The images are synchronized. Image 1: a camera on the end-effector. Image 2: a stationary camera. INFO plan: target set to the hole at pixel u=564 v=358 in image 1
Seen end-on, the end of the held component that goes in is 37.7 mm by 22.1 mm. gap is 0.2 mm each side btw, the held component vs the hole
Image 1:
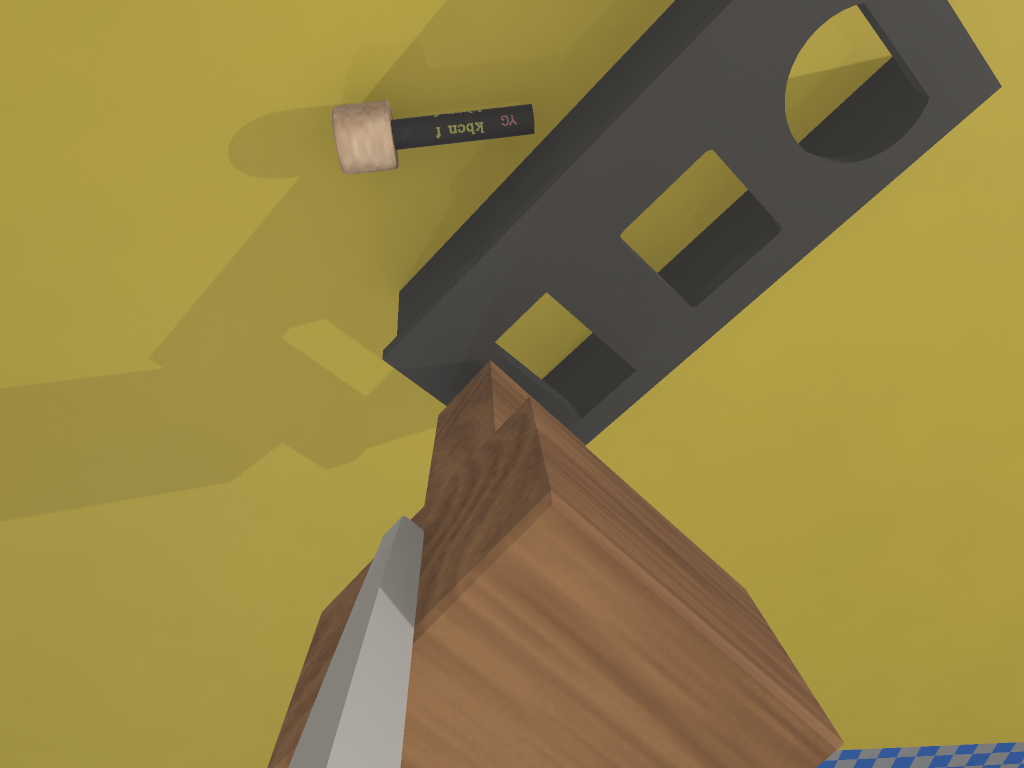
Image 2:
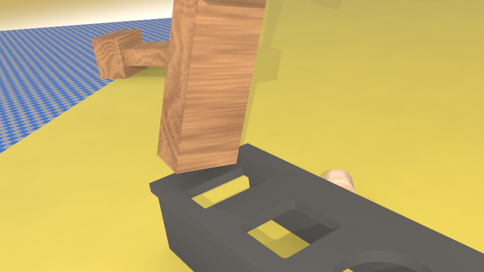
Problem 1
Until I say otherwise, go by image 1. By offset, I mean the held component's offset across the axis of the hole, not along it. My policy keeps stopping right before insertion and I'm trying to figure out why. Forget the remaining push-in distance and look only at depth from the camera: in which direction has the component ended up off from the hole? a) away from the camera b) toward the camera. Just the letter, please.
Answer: a

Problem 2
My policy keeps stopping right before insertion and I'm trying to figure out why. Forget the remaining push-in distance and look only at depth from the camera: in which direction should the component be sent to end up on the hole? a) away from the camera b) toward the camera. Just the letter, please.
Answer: b

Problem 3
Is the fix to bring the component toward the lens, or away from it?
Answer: Toward the lens, 15 mm.

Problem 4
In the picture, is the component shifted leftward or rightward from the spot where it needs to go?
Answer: It's shifted leftward.

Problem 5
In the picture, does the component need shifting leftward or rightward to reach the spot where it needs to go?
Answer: It needs shifting rightward.

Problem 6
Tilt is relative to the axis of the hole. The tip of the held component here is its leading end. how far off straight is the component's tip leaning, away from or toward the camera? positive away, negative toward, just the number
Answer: +17°
